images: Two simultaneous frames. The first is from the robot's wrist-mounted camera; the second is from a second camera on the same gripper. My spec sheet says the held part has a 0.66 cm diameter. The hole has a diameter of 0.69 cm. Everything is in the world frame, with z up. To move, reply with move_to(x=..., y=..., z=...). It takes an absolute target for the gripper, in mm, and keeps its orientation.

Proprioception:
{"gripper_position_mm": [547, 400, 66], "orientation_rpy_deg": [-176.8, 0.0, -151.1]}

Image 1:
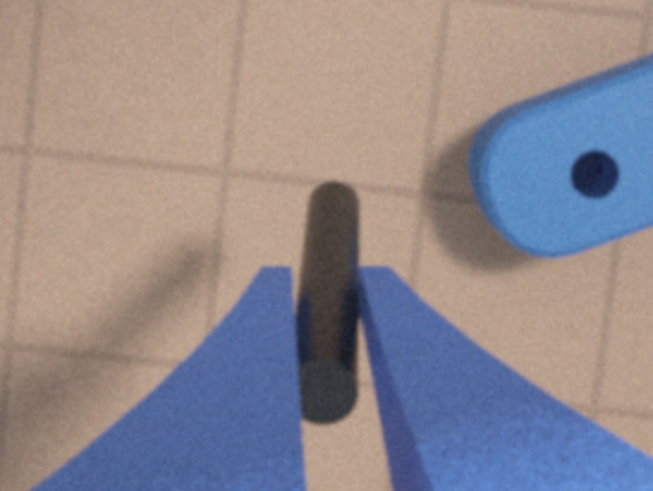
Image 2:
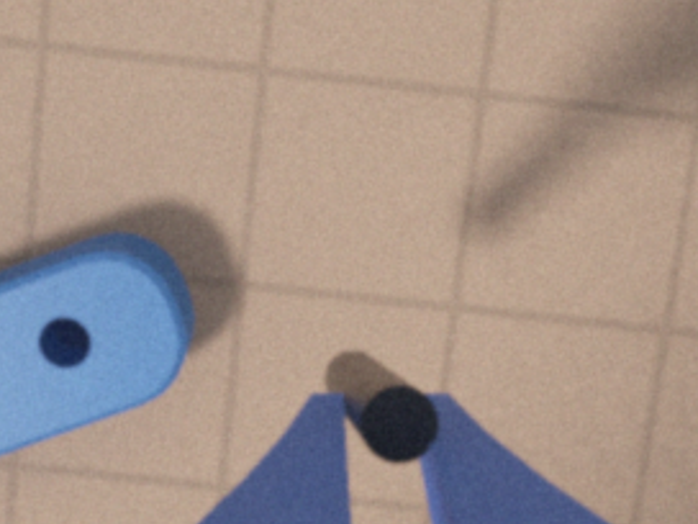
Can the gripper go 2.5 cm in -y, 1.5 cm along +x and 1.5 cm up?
move_to(x=562, y=375, z=81)
